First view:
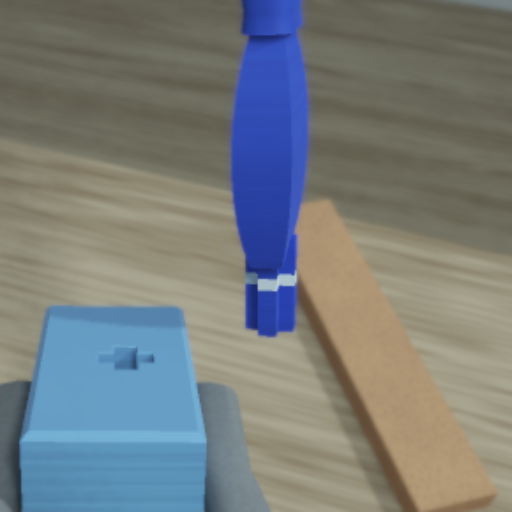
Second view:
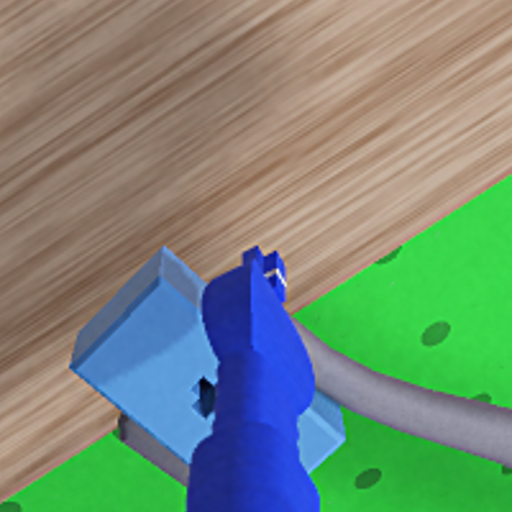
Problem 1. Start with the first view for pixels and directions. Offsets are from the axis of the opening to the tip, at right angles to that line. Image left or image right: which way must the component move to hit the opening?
Image left

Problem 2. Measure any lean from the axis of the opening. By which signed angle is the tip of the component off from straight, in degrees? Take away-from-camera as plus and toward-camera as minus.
+2°

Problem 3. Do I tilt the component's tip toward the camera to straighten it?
Yes.

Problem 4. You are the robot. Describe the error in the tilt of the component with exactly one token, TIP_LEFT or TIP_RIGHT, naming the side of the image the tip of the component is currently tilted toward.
TIP_RIGHT

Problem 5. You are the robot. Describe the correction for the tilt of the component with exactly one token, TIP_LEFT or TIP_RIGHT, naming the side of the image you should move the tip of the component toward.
TIP_LEFT

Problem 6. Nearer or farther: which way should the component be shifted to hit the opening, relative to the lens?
Nearer

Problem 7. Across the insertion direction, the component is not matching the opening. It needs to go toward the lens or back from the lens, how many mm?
Toward the lens, 12.1 mm.

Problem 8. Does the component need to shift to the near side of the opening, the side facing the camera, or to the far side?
near

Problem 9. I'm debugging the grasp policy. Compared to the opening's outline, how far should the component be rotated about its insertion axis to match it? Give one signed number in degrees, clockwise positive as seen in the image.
-17°
